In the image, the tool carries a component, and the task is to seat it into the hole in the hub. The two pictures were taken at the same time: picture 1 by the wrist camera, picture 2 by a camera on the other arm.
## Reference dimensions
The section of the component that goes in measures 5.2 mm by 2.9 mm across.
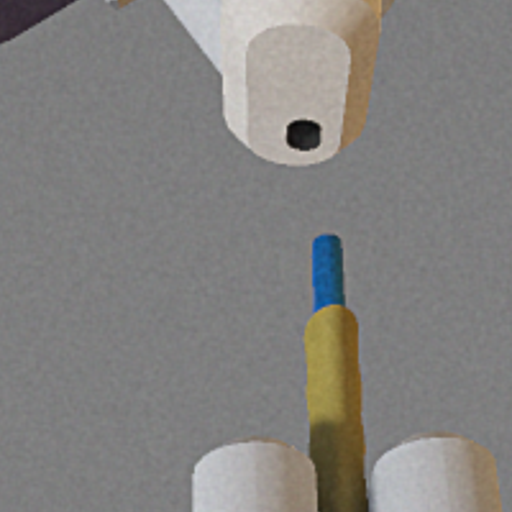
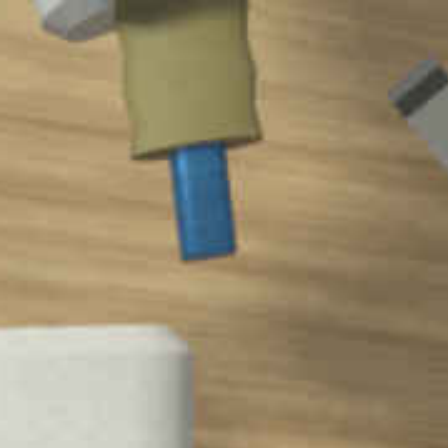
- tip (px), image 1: [326, 247]
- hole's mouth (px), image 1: [303, 135]
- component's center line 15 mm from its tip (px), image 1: [333, 385]
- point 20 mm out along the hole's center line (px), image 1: [291, 340]
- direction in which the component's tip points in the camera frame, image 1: [-0.03, -0.95, 0.32]
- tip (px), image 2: [209, 257]
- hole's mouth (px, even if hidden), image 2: [103, 328]
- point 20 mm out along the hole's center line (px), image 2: [103, 93]
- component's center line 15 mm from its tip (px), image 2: [189, 89]
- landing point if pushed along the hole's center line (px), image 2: [208, 327]
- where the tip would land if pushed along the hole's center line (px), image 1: [329, 189]

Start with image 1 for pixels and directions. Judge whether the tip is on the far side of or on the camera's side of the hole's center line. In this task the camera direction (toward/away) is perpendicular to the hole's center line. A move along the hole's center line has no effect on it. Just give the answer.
far side

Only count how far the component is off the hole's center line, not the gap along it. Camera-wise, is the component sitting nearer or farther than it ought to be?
farther

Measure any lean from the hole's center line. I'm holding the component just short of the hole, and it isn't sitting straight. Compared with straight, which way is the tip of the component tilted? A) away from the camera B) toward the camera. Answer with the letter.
A

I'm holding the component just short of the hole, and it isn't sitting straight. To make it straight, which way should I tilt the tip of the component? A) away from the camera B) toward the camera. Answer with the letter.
B
